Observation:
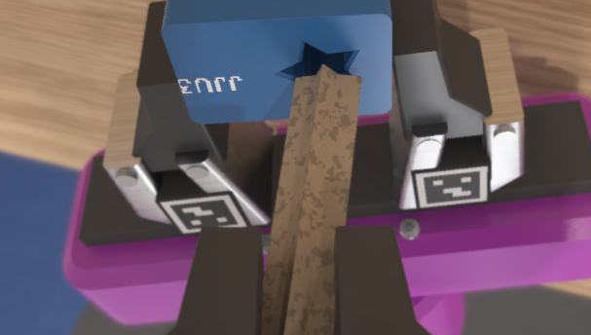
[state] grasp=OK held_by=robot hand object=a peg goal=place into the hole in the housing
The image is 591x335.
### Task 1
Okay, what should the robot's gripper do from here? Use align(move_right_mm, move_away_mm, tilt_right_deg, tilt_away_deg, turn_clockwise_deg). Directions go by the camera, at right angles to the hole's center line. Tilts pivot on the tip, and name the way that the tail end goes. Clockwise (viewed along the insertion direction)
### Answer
align(-1.7, -1.0, 8, -11, -9)
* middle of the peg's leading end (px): [331, 82]
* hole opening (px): [321, 72]
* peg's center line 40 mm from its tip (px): [299, 318]
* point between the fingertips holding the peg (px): [298, 260]
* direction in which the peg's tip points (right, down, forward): [0.09, -0.89, 0.45]
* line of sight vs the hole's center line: 47.8°
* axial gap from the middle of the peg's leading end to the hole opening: 1.5 mm
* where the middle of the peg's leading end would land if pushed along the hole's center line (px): [331, 75]
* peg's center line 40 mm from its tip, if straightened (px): [337, 301]
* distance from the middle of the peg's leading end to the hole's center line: 1.9 mm
